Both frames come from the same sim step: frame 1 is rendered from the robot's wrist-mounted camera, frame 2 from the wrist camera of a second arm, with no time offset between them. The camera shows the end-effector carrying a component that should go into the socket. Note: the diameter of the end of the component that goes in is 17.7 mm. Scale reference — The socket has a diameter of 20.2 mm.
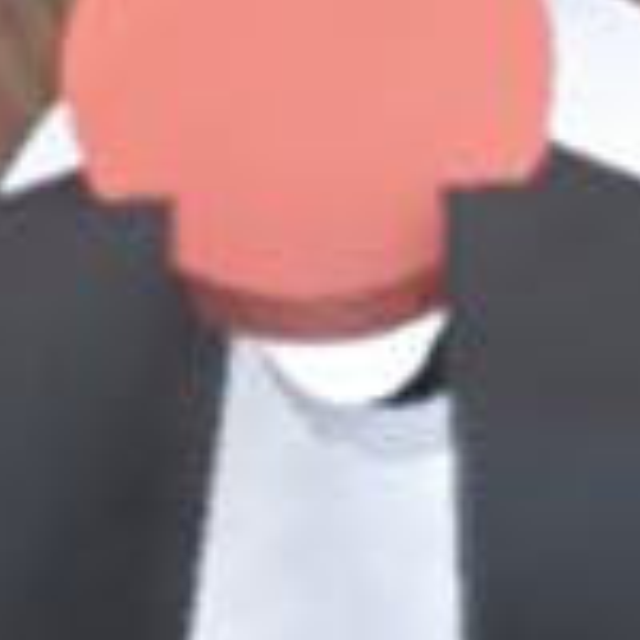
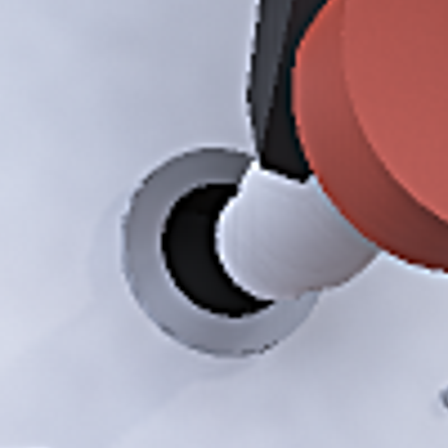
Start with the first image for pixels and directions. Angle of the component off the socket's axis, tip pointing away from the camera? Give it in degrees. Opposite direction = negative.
0

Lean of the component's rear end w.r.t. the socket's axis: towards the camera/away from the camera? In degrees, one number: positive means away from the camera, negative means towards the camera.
0

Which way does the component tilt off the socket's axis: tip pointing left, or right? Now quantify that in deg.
0°
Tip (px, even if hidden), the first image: (351, 325)
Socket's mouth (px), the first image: (398, 320)
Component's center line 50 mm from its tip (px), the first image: (326, 164)
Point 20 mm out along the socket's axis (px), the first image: (392, 265)
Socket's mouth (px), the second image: (228, 250)
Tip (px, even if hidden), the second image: (270, 245)
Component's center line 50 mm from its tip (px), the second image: (414, 137)
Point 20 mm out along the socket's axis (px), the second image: (275, 213)
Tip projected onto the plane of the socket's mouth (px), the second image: (262, 251)
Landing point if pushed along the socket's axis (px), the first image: (352, 334)
